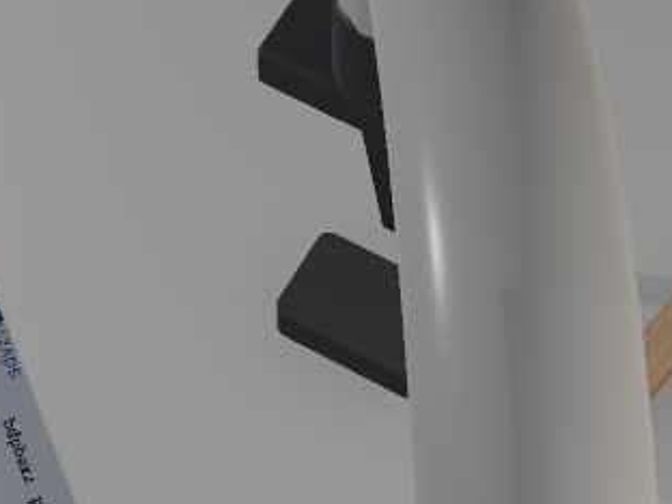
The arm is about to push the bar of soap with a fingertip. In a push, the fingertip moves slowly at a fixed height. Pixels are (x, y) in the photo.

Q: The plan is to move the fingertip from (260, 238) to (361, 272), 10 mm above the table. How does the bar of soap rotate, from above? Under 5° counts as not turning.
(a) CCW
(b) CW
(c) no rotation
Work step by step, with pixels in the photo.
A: In the photo, it goes mostly right.
The center of mass is at (368, 314).
The push's line passes above the center of mass.
Pushing right, above the center of mass, turns it clockwise.
Answer: b
